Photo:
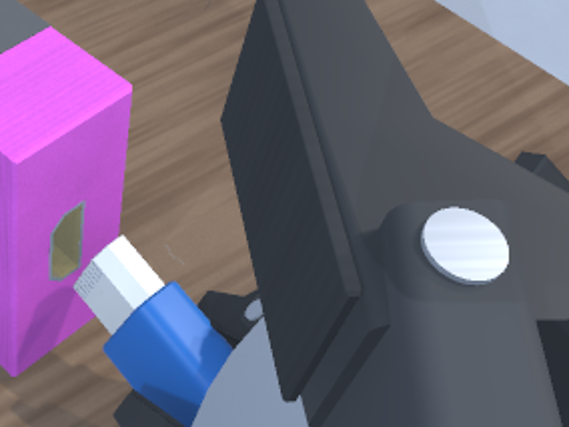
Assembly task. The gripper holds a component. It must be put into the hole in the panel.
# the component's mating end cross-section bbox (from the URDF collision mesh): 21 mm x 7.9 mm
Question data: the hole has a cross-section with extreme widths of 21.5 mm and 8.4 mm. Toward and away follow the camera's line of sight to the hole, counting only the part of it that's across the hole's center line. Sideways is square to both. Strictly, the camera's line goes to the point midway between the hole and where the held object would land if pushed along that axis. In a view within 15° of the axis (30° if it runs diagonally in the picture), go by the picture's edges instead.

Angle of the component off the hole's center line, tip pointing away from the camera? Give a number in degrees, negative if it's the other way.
-17
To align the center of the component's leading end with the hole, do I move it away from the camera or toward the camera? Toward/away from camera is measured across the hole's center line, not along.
toward
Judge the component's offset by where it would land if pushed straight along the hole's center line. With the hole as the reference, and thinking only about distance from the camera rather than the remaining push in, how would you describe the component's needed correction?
Closer to the camera
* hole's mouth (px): (66, 245)
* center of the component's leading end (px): (94, 263)
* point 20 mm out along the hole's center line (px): (131, 303)
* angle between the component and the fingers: 58°
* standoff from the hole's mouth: 5.7 mm
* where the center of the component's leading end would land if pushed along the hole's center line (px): (77, 248)
